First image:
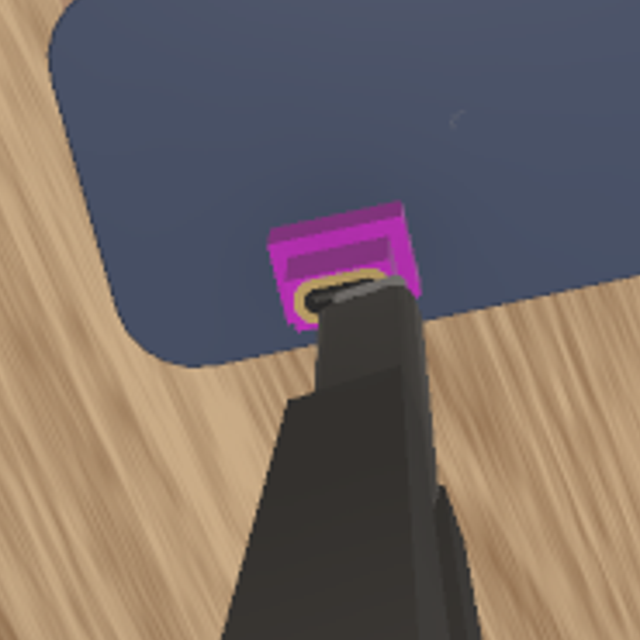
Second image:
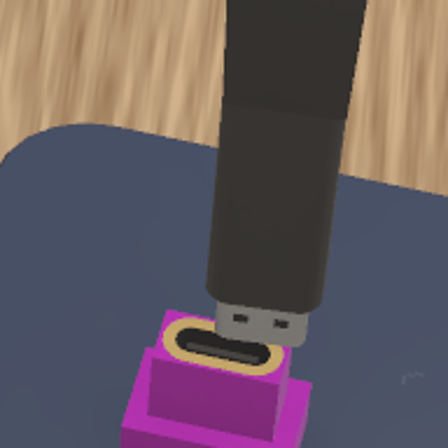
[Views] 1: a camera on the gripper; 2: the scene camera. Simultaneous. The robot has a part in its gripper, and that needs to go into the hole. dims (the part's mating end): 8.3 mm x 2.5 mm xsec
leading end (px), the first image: [369, 292]
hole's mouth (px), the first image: [343, 296]
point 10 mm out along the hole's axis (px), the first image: [341, 331]
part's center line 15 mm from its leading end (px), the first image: [371, 352]
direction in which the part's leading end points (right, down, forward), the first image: [-0.01, -0.26, 0.96]
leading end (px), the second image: [260, 334]
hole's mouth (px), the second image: [222, 346]
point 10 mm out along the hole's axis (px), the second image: [230, 271]
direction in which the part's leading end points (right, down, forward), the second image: [-0.06, 0.56, 0.83]
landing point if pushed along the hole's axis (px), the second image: [258, 349]
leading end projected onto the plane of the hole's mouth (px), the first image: [369, 285]

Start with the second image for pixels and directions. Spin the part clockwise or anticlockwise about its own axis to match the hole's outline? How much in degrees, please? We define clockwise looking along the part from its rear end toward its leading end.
clockwise, 5.6°

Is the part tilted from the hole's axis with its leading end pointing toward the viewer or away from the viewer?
away

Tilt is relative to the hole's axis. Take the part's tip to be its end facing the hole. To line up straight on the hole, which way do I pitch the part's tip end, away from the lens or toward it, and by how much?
Toward the lens, 2.5°

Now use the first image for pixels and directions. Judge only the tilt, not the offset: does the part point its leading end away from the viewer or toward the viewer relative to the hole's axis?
toward

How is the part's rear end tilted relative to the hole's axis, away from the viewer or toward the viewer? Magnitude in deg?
away, 2.3°
